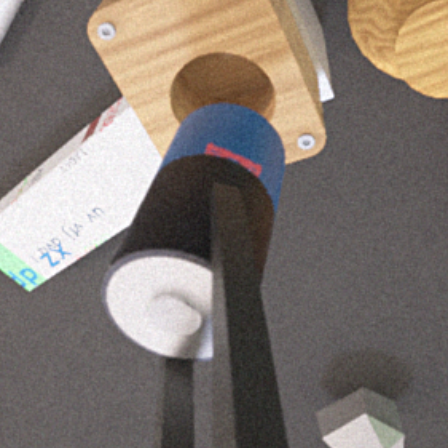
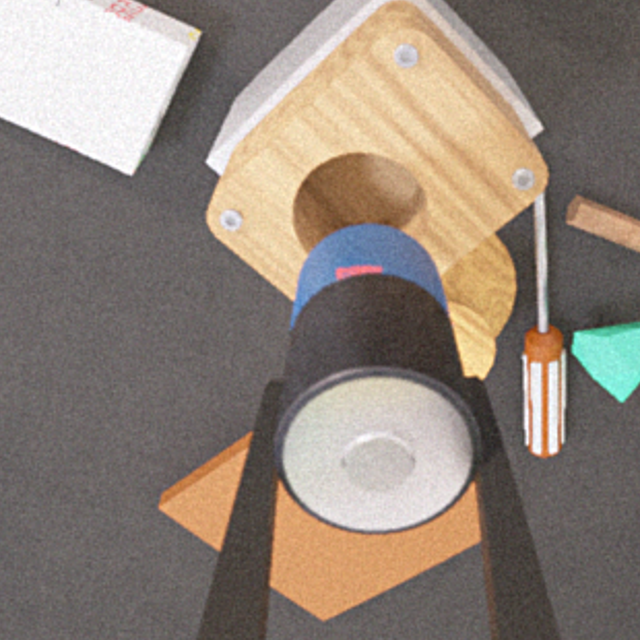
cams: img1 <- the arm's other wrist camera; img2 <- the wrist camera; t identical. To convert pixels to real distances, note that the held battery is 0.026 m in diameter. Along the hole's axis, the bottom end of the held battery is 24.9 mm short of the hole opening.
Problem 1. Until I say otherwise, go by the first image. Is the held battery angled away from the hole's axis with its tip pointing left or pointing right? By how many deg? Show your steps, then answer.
Tip at (229, 153)
50 mm back along its center line: (174, 311)
If it were straight, that would be at (206, 326)
The difference has a component of 34.0 px left
At about 6.05 px/mm, that's 34.0 / 6.05 = 5.6 mm
Its tail end leans asin(5.6 / 50) = 6° that way, so its tip points right
=> 6° right
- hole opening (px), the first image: (222, 100)
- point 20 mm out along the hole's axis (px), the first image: (216, 143)
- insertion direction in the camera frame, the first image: [0.14, -0.65, 0.75]
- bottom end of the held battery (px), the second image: (369, 291)
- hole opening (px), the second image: (360, 216)
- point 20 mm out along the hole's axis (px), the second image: (360, 263)
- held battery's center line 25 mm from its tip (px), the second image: (372, 360)
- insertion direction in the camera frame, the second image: [0.03, -0.58, 0.81]
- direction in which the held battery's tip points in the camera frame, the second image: [0.01, -0.48, 0.88]
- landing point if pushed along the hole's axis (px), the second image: (368, 229)
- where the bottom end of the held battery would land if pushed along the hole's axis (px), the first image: (235, 99)
